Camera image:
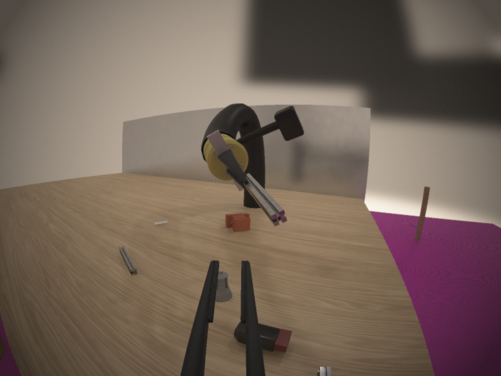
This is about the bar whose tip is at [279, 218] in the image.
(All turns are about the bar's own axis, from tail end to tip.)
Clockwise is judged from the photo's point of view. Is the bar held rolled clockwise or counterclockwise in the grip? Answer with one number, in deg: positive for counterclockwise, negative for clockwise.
-9
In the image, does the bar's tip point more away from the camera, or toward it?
Toward
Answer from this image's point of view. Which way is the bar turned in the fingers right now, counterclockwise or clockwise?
Clockwise
